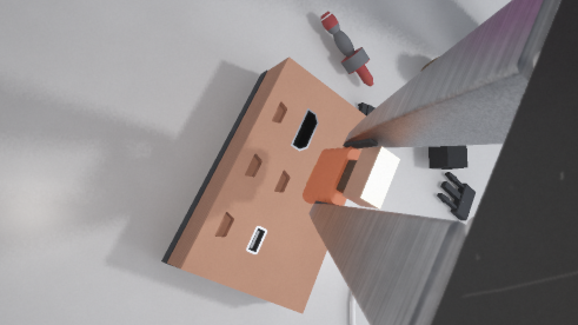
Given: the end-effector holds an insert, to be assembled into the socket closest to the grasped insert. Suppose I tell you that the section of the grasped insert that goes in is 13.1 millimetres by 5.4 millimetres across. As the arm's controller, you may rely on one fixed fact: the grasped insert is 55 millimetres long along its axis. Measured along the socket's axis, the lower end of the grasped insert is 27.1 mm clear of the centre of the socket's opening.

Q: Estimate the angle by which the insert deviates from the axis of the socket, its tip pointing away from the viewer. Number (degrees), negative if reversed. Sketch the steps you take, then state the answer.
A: If it were straight, the insert would be seen about 31° from end-on
It's seen about 28° from end-on
Its rear end leans 31 - 28 = 3° toward the viewer, so its tip points away from the viewer
Answer: 3

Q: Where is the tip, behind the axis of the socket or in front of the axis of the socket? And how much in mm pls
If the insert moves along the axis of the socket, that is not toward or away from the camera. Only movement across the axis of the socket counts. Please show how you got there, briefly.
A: Tip at (314, 175), socket at (282, 182)
Gap along the axis ≈ 27.1 mm
Pushed straight in, it lands at (289, 179)
Its miss has a component of 7.3 px away from the viewer
Scale that way ≈ 1.61 px/mm
Offset = 7.3 / 1.61 = 4.5 mm
Answer: behind, 4.5 mm

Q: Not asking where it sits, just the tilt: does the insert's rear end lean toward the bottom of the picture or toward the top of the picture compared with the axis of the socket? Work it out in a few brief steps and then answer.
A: Tip at (314, 175)
50 mm back along its center line: (373, 177)
If it were straight, that would be at (377, 167)
The difference has a component of 9.4 px toward the bottom of the picture
At about 2.43 px/mm, that's 9.4 / 2.43 = 3.9 mm
Its rear end leans asin(3.9 / 50) = 4° that way, so its tip points toward the top of the picture
Answer: down

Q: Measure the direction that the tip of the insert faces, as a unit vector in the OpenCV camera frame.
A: [-0.58, 0.00, 0.82]

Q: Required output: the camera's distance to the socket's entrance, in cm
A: 22.6 cm

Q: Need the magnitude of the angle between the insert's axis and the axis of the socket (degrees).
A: 5°
